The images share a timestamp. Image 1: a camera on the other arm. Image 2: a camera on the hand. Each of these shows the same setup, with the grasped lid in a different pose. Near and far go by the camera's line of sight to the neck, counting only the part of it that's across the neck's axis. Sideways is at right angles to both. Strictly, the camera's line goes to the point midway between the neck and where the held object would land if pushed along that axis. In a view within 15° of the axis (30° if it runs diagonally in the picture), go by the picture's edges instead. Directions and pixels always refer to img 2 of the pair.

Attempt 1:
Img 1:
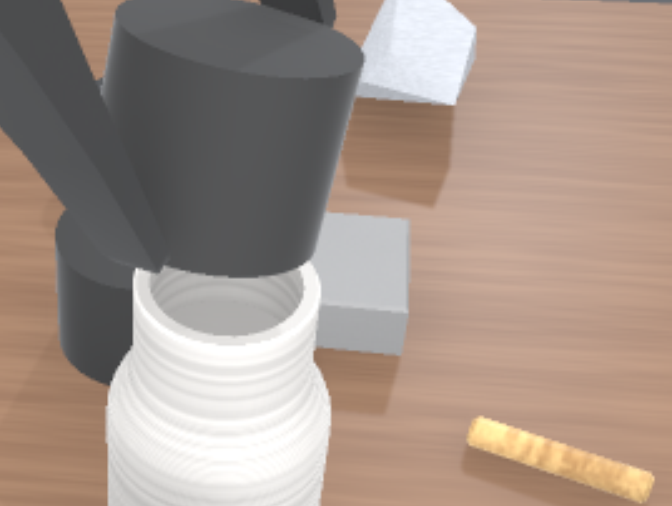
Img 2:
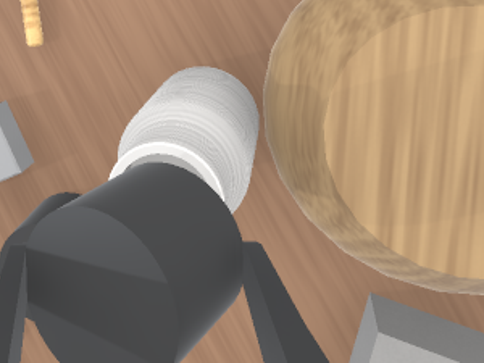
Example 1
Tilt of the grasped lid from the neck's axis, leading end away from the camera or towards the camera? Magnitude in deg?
towards, 8 degrees

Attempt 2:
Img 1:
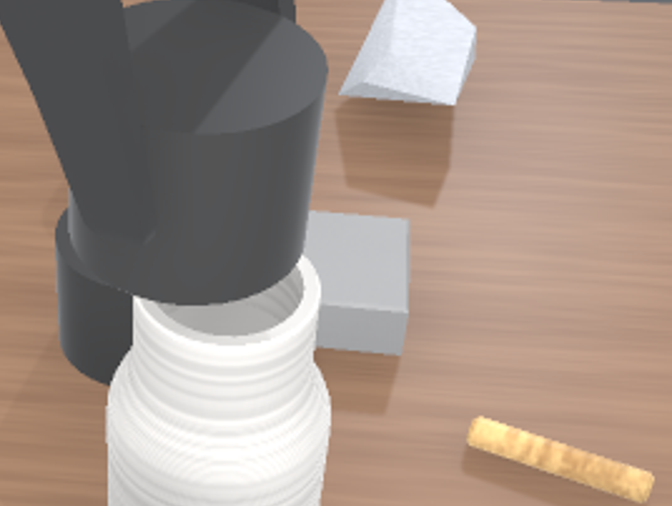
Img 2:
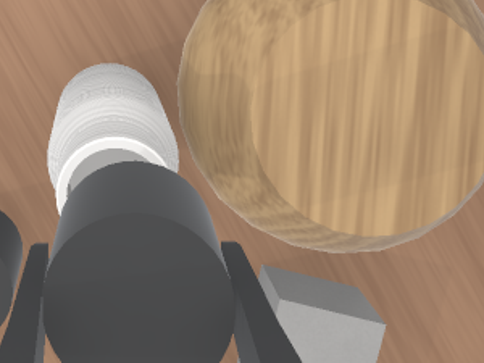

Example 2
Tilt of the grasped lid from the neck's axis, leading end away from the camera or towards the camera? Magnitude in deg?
0 degrees

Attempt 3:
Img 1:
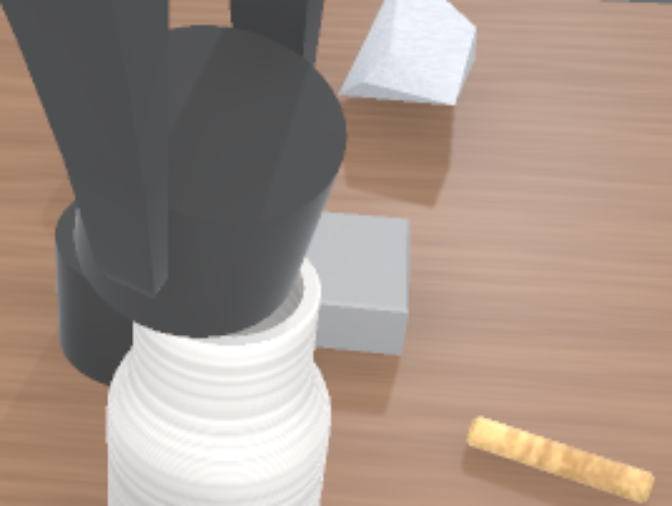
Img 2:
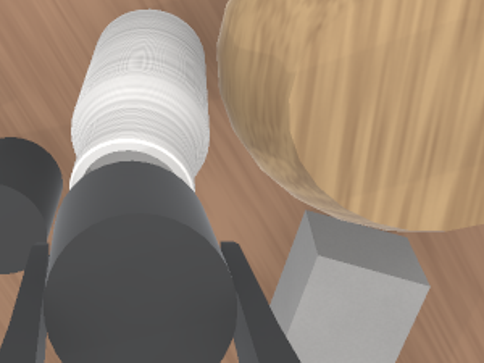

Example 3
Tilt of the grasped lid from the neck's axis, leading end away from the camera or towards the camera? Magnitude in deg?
away, 14 degrees
